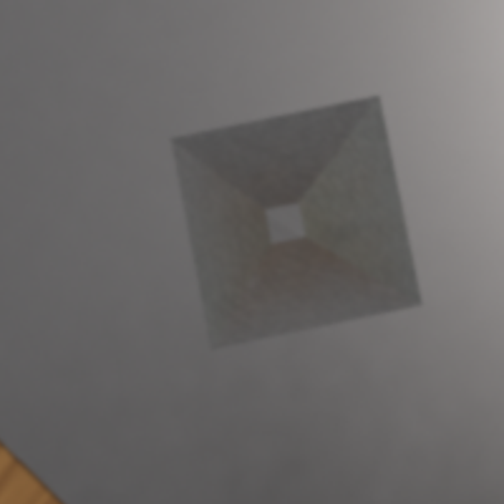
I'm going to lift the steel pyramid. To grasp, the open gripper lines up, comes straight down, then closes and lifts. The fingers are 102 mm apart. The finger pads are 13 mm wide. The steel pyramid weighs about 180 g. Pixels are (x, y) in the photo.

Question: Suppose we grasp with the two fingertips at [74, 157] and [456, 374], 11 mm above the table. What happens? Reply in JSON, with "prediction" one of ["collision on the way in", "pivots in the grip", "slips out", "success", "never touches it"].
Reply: {"prediction": "slips out"}
